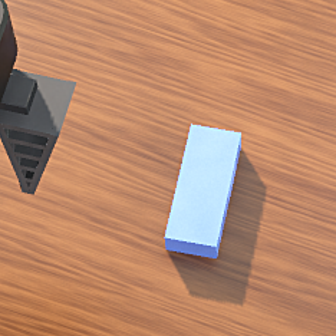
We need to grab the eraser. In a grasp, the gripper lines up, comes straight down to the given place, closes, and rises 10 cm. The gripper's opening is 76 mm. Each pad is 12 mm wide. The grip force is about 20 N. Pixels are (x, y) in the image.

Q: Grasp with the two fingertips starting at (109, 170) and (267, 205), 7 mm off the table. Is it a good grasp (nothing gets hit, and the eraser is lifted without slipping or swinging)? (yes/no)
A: yes
